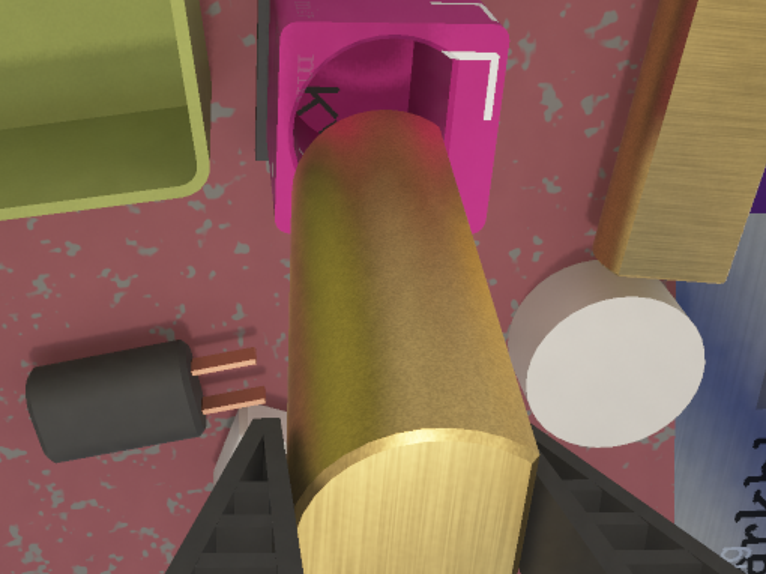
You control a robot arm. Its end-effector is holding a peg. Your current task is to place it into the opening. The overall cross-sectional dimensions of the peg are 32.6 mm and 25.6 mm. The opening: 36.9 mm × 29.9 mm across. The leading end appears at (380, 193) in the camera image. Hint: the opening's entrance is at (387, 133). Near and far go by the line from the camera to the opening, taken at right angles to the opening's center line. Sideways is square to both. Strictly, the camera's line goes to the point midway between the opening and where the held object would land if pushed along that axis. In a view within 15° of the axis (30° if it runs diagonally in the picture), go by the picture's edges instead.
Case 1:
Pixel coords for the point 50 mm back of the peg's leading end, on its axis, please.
(402, 336)
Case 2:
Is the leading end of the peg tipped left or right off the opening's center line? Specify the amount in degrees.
Right, 4°
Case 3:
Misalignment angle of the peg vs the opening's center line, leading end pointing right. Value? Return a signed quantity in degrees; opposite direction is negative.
4
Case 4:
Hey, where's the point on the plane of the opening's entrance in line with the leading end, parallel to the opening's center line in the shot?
(369, 157)
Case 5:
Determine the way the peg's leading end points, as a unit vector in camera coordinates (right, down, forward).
[0.03, -0.50, 0.86]
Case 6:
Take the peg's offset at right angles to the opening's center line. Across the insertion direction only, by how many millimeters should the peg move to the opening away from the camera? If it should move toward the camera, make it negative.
-3.3 mm
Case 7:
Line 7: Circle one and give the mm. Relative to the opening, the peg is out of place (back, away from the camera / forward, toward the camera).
Back, away from the camera, 3.3 mm
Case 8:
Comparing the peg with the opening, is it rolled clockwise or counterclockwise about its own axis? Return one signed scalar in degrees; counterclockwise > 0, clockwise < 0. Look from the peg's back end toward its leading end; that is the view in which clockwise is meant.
0
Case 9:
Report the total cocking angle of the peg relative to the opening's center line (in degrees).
4°
